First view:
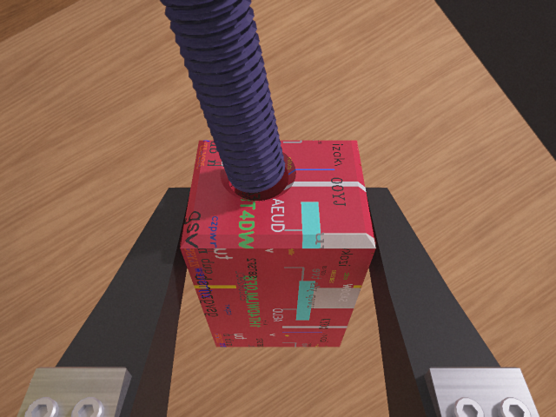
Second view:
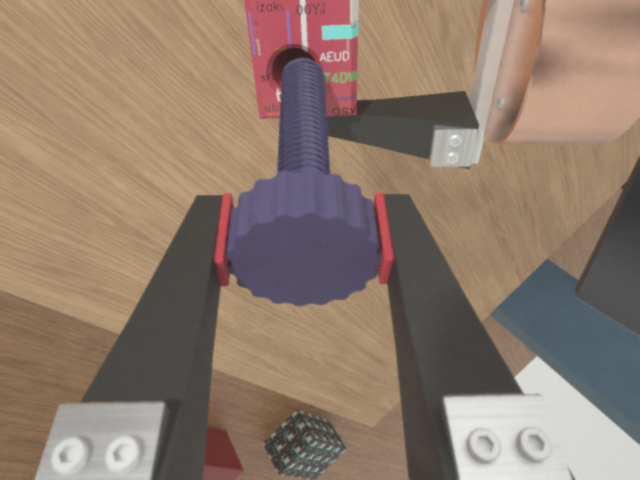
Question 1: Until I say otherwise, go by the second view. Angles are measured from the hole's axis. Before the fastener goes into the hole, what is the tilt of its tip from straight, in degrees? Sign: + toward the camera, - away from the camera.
+9°
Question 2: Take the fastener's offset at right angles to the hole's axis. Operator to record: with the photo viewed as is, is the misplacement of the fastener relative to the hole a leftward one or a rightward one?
Rightward
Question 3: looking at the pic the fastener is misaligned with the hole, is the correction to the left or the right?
to the left
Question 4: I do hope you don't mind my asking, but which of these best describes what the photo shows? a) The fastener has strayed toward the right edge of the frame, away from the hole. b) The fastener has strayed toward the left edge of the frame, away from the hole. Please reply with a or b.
a
